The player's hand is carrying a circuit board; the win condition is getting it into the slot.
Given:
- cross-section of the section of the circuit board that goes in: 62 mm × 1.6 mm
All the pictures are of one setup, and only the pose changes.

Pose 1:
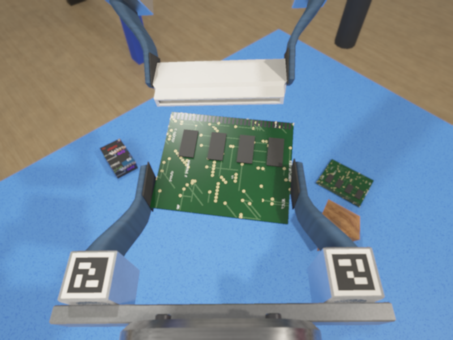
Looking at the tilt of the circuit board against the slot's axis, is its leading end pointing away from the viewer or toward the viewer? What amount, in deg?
7° toward
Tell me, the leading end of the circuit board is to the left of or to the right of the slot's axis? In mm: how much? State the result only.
7.3 mm right
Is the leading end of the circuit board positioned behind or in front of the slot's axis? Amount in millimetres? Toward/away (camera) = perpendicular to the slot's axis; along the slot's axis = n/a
1.2 mm behind
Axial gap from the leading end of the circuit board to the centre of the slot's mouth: 9.0 mm

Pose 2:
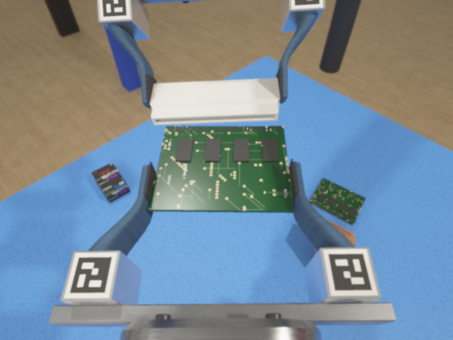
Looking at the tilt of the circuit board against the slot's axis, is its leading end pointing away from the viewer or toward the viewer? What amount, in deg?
4° away
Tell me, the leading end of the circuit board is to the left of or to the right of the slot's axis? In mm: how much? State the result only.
5.3 mm right
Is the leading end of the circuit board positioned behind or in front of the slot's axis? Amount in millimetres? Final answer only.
2.0 mm behind
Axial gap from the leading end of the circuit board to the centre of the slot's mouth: 3.2 mm

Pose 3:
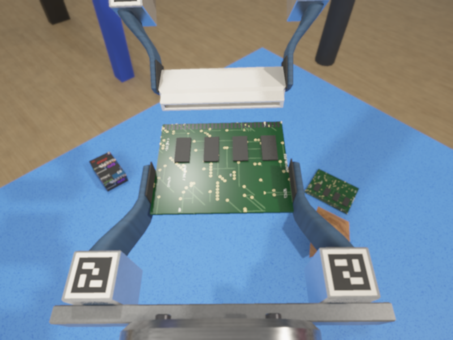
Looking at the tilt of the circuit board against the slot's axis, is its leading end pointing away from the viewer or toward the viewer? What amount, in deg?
0°
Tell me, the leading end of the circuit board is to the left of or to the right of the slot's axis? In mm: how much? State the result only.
0.0 mm
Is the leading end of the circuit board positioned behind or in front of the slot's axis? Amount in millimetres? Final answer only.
0.0 mm
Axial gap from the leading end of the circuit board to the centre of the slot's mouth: 12.6 mm

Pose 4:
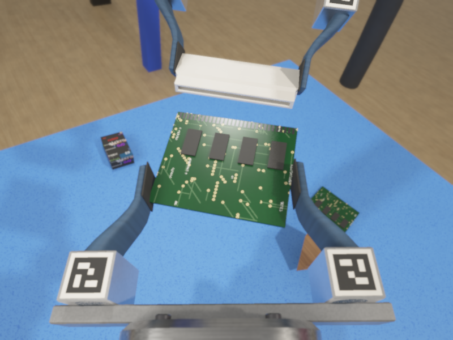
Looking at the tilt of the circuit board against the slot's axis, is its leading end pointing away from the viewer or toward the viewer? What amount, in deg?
9° toward
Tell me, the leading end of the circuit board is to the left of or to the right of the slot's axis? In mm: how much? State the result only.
4.2 mm right
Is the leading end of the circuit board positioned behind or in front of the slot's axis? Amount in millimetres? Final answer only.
3.3 mm in front
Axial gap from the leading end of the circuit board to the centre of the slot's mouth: 19.9 mm

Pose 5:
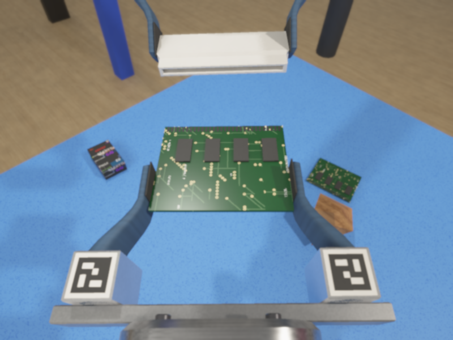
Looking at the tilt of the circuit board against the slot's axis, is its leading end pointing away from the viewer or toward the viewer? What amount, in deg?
5° away
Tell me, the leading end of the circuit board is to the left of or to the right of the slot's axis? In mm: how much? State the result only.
0.5 mm right
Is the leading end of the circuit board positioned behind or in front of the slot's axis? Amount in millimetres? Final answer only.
17.3 mm behind
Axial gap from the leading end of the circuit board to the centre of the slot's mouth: 23.9 mm

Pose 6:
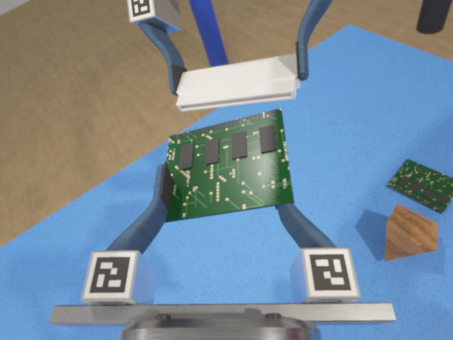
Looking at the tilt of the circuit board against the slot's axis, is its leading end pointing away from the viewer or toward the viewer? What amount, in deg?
5° away
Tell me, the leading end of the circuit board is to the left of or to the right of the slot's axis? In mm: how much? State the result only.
2.8 mm left
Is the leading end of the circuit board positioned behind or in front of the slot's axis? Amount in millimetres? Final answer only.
1.3 mm behind
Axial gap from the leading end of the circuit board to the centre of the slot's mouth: 14.2 mm

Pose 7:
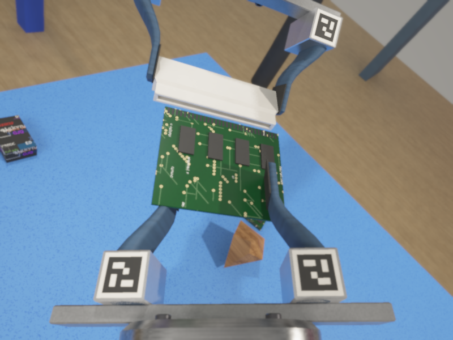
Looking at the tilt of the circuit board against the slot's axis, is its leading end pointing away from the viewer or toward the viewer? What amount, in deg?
3° toward
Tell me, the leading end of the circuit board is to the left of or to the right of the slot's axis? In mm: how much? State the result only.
3.8 mm right
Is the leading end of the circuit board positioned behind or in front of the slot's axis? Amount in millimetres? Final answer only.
0.5 mm in front
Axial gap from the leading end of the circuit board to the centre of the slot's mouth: 6.1 mm

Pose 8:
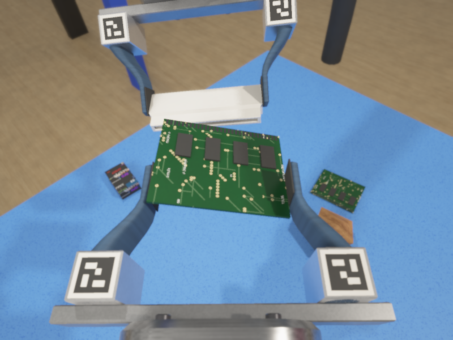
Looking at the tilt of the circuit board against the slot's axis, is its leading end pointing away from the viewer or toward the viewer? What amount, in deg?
7° away
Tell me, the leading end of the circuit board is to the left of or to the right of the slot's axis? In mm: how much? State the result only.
9.9 mm right
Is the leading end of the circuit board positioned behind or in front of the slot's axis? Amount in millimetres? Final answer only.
15.6 mm in front
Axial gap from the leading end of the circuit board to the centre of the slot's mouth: 15.5 mm
